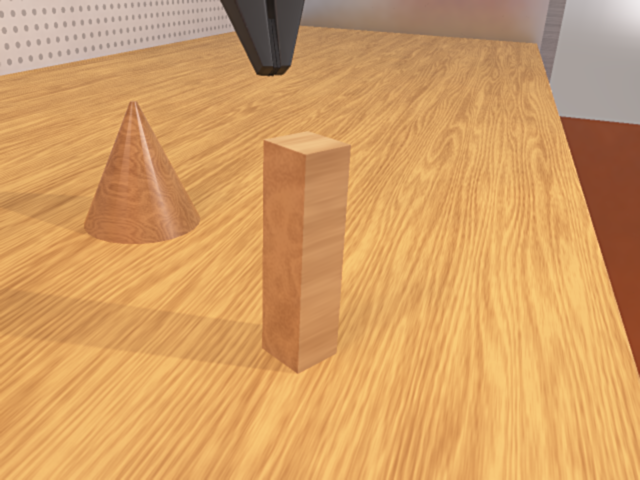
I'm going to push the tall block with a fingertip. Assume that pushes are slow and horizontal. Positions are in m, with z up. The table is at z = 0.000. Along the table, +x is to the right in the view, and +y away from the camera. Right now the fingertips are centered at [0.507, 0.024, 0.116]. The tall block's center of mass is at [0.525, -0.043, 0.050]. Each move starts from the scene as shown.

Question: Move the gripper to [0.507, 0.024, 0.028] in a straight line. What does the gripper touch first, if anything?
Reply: Nothing

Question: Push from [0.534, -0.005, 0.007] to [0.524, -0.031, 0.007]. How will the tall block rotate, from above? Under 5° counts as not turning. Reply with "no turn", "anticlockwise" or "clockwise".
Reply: anticlockwise
